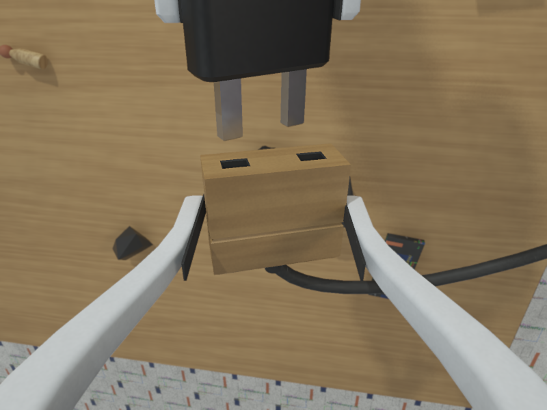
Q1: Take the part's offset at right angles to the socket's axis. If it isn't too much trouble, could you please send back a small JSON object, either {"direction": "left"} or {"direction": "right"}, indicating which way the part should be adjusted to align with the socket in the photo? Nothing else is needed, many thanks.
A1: {"direction": "right"}
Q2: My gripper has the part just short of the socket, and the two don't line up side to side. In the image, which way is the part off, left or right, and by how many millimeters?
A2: Left, 3.3 mm
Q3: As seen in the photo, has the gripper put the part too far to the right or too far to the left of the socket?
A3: It has put it too far to the left.
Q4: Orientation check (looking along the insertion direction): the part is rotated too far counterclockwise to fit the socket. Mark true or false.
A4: True
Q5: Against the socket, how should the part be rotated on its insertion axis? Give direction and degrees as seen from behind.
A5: Clockwise 19°
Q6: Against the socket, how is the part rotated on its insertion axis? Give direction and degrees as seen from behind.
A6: Anticlockwise 19°
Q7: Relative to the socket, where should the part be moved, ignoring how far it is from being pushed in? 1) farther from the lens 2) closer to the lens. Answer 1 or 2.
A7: 2
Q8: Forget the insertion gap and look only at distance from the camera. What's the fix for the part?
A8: Move it toward the camera.
